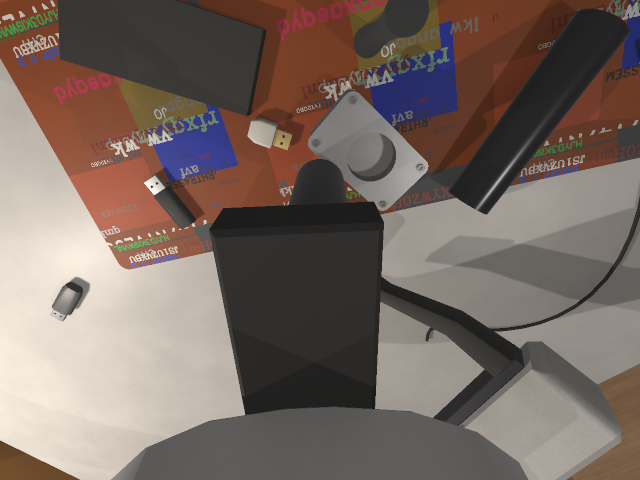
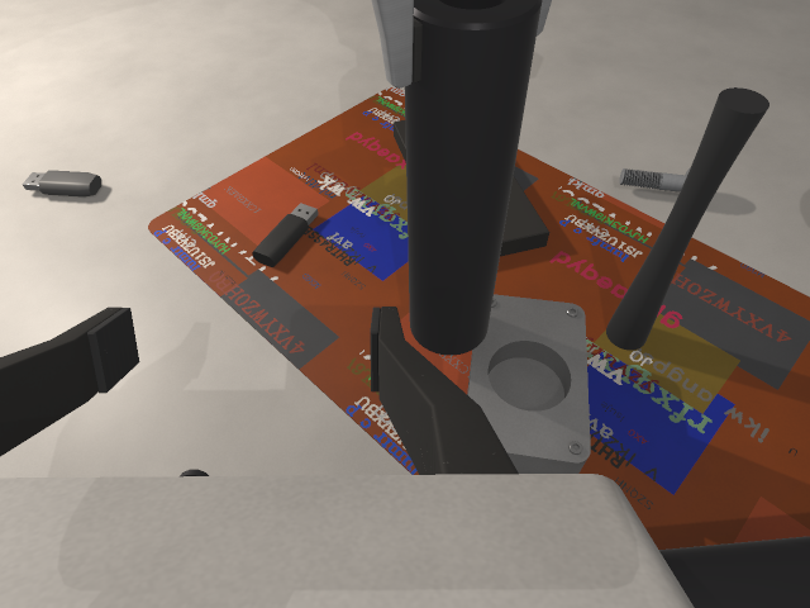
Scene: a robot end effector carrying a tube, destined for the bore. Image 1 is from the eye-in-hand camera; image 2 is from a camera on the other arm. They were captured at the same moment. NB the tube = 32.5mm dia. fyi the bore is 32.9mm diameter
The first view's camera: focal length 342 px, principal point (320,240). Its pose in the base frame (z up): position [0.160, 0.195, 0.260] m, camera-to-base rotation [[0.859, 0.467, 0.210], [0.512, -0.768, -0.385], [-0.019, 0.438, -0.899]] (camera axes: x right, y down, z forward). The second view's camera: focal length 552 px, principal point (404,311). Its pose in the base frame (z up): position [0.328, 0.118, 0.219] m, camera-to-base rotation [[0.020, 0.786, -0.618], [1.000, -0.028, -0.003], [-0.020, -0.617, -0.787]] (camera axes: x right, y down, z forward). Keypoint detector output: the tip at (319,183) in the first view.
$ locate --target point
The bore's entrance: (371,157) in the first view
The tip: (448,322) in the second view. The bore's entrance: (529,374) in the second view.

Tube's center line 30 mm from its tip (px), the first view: (319,197)
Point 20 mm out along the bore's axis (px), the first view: (375,164)
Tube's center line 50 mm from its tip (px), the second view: (455,235)
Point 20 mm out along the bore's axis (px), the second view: (537,346)
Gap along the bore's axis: 7.1 mm
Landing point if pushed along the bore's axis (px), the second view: (448,332)
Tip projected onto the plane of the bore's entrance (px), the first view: (320,180)

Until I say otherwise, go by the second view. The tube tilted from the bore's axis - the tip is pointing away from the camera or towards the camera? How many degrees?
0°

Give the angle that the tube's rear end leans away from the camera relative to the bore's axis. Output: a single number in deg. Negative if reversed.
0

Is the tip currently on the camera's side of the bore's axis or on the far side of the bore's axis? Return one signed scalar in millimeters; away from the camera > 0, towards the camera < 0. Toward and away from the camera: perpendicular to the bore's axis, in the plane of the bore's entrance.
13.1

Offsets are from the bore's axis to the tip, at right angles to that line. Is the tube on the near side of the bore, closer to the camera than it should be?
No

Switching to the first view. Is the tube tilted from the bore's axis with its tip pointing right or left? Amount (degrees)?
0°

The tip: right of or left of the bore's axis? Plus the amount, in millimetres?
Left, 34.5 mm
